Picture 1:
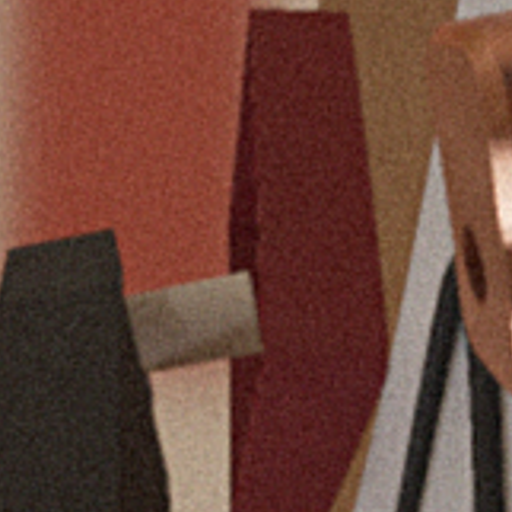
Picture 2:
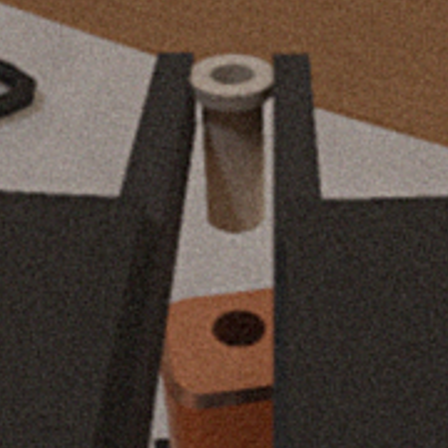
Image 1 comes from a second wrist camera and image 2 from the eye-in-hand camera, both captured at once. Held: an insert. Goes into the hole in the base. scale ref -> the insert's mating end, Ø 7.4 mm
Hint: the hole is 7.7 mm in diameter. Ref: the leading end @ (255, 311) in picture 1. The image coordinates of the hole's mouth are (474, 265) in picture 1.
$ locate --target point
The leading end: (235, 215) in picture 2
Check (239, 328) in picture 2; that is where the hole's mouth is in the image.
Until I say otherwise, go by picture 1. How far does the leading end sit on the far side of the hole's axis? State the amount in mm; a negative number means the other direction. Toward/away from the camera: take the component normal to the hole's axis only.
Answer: 0.1
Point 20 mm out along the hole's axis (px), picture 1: (262, 310)
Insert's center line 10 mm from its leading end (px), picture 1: (147, 332)
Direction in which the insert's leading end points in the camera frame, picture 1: [0.98, -0.20, -0.07]
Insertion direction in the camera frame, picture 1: [0.98, -0.20, -0.06]
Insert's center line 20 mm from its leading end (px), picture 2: (232, 77)
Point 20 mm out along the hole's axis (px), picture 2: (236, 219)
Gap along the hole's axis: 20.6 mm
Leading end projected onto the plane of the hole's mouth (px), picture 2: (238, 328)
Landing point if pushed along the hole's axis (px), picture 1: (473, 264)

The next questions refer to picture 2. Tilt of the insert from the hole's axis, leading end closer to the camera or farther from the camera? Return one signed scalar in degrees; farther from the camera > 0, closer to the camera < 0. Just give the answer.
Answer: 0
